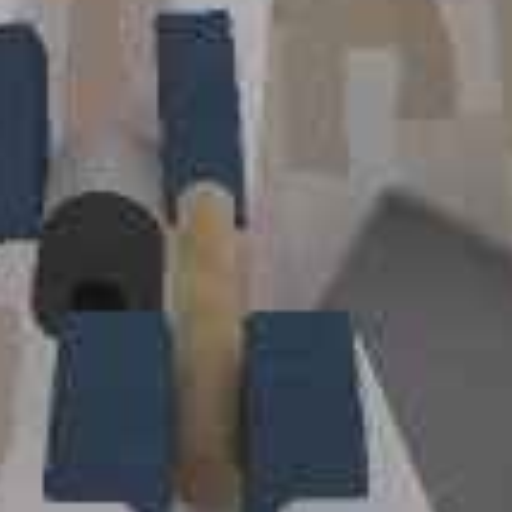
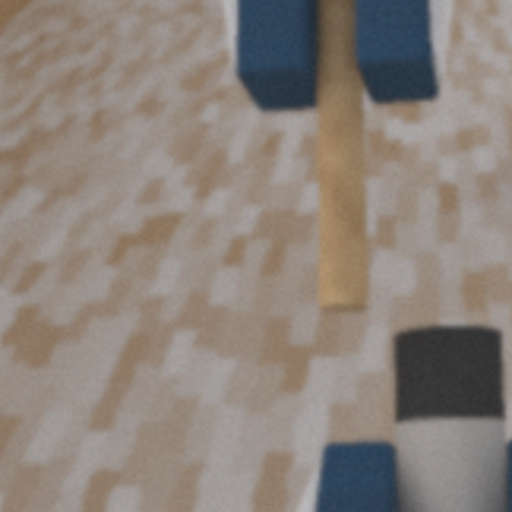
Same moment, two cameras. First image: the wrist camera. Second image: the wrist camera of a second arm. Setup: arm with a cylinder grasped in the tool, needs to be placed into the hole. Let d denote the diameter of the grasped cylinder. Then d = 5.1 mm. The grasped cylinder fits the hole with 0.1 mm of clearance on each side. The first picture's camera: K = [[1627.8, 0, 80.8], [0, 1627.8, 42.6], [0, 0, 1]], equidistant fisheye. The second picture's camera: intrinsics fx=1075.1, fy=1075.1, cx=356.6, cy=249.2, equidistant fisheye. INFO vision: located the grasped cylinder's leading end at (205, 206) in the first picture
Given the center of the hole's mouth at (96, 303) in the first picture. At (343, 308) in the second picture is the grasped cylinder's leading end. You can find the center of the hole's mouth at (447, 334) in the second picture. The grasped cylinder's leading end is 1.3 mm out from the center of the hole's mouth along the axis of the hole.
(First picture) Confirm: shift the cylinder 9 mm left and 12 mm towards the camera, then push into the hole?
No. That move goes the wrong way. Shift the cylinder 9 mm left and 12 mm away from the camera. Then guide it straight in.
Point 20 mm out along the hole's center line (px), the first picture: (83, 442)
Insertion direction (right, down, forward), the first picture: [0.06, -0.44, 0.90]
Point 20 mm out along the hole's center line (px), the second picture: (441, 166)
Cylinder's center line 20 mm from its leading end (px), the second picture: (341, 128)
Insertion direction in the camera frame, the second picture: [0.02, 0.97, -0.25]
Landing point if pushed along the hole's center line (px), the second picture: (343, 320)
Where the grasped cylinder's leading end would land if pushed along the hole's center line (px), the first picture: (205, 198)
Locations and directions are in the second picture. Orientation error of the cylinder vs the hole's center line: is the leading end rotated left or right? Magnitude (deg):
0.0°
